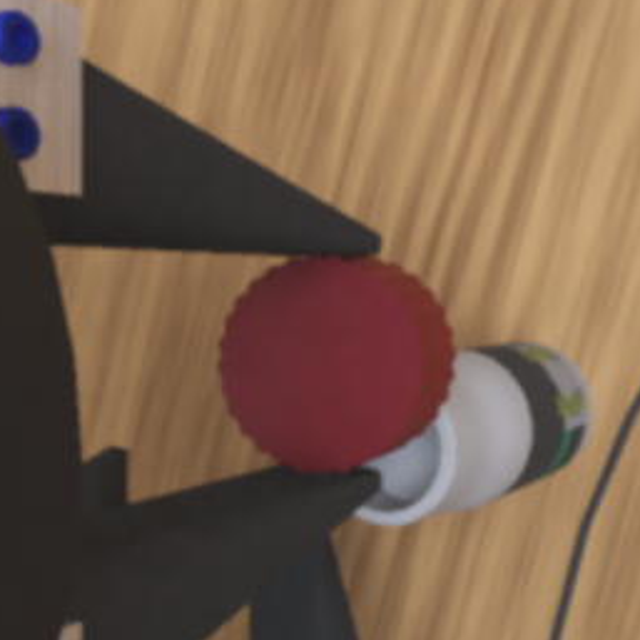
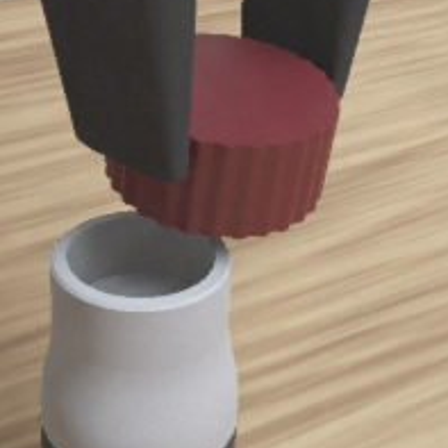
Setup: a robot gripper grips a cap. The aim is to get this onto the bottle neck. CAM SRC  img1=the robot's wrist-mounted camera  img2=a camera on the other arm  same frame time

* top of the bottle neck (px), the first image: (384, 449)
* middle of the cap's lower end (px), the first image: (359, 356)
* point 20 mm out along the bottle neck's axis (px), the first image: (314, 468)
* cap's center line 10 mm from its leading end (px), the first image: (331, 361)
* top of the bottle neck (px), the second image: (141, 254)
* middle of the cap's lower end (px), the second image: (213, 172)
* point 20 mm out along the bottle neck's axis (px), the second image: (142, 123)
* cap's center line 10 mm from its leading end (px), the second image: (222, 112)
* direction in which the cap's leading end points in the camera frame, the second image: [-0.11, 0.84, 0.53]
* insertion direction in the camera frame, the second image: [-0.03, 0.89, 0.45]
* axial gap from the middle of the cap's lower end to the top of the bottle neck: 6.8 mm
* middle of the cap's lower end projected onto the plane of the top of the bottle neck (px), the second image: (211, 212)
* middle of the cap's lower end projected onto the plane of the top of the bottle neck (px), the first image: (381, 353)

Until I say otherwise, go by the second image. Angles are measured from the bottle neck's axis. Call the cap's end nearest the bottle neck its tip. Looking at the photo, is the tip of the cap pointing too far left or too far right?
It's pointing too far left.

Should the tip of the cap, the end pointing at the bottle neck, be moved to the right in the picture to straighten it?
Yes

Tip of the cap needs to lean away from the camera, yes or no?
No

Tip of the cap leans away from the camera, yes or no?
Yes

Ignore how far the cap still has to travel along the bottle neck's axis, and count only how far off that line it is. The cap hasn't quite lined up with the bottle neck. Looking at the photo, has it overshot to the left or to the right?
It has overshot to the right.

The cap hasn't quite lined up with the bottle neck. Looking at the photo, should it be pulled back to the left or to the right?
It should be pulled back to the left.

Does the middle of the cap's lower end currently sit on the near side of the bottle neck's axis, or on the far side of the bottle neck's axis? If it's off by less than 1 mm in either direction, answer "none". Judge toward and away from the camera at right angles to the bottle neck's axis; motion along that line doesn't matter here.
far side

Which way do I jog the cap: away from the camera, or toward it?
toward

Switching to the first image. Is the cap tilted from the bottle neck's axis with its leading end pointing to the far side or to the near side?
far side
